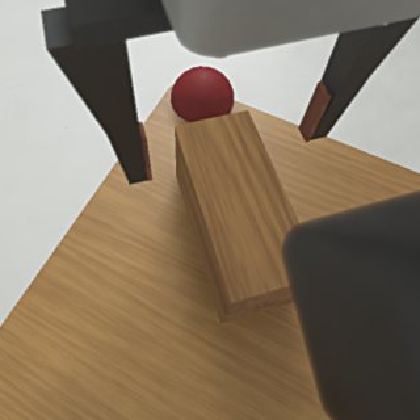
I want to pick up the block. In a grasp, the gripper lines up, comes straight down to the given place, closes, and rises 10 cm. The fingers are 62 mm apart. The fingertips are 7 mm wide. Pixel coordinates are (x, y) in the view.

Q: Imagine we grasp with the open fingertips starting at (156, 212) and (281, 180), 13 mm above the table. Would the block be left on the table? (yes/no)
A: no
